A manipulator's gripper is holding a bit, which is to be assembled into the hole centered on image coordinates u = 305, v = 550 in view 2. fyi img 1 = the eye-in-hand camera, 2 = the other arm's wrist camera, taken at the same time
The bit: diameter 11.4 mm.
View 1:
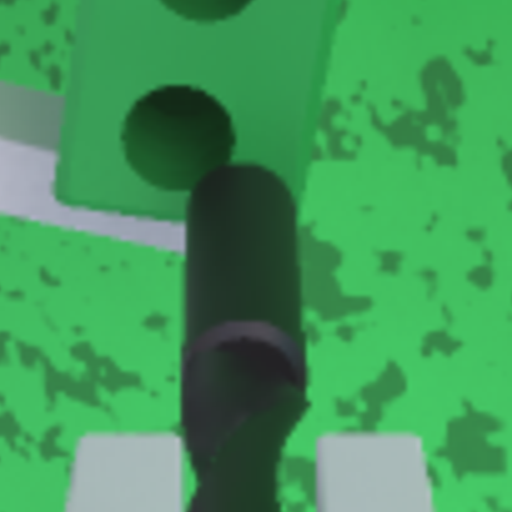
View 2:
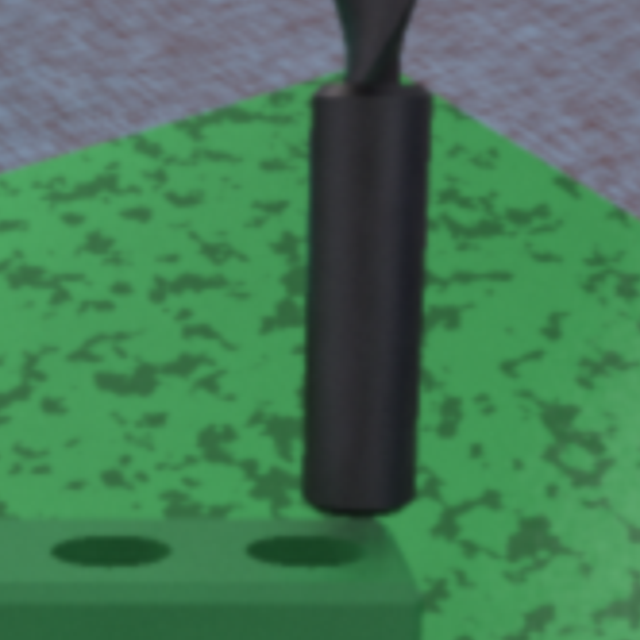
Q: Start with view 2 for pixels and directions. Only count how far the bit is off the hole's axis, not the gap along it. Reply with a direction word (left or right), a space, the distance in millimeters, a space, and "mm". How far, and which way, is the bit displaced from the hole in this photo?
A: right 4.9 mm

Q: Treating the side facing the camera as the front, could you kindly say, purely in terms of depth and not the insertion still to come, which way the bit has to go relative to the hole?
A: Toward the front
